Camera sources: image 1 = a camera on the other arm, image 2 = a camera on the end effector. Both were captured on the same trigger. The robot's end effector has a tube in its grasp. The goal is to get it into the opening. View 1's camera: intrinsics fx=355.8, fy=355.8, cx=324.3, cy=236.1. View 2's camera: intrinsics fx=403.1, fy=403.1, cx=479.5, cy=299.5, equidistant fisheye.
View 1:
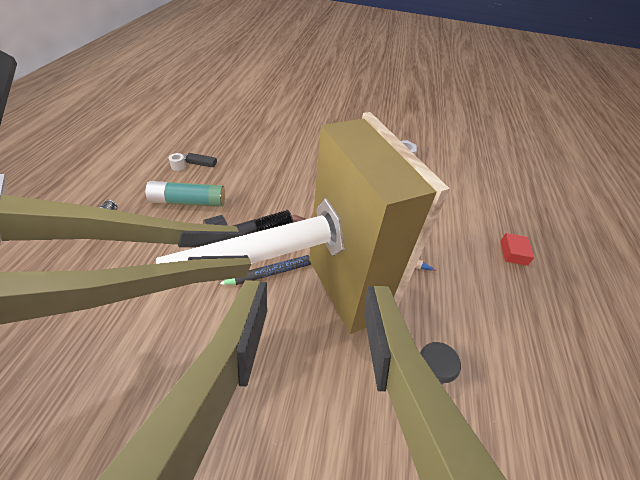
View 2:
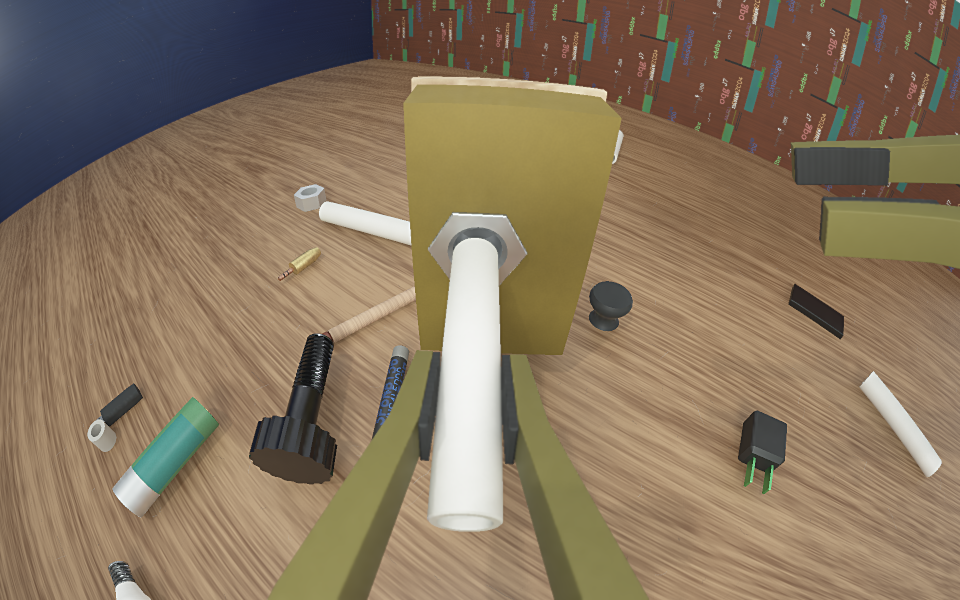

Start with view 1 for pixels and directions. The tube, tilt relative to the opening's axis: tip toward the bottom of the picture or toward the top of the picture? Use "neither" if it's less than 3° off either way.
neither
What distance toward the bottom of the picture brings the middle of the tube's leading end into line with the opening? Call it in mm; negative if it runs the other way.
0.3
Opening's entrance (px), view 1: (328,228)
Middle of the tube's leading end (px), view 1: (324,228)
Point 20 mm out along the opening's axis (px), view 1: (299,236)
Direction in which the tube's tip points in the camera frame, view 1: [0.90, -0.25, 0.35]
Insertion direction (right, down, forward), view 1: [0.90, -0.25, 0.35]
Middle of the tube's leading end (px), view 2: (475,256)
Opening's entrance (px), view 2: (477,252)
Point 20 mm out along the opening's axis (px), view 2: (476,286)
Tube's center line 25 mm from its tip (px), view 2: (473,301)
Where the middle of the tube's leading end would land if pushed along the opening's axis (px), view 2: (475,253)
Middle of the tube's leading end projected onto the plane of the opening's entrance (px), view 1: (327,227)
